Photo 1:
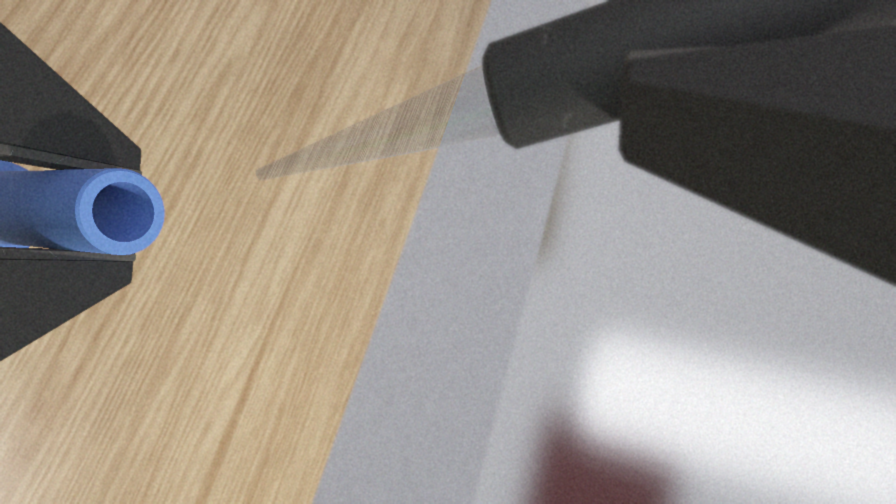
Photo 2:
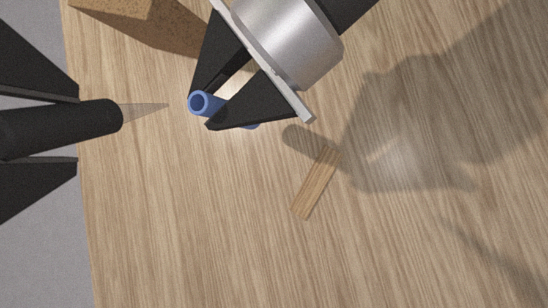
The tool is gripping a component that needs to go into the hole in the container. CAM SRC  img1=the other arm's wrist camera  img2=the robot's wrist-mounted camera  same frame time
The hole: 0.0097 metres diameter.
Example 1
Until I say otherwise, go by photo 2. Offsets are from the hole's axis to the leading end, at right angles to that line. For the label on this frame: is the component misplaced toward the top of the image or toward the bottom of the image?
Bottom
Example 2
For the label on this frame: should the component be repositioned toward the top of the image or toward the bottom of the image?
Top
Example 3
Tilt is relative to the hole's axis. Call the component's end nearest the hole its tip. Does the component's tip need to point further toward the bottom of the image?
Yes
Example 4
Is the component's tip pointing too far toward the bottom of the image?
No
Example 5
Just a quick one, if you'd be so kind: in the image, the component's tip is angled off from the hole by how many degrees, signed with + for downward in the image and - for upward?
-14°
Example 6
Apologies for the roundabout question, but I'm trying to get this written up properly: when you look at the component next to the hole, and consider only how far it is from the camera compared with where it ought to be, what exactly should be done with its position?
Move it farther from the camera
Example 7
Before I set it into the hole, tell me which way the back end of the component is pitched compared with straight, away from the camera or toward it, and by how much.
Toward the camera by 9°
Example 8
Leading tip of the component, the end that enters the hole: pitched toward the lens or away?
Away
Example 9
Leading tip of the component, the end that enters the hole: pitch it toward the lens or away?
Toward the lens
